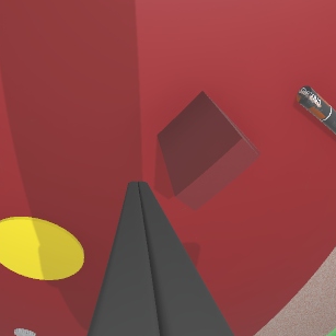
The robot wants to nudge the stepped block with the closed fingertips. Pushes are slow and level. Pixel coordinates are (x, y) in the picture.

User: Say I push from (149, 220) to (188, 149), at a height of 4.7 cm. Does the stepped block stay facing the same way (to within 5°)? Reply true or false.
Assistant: false
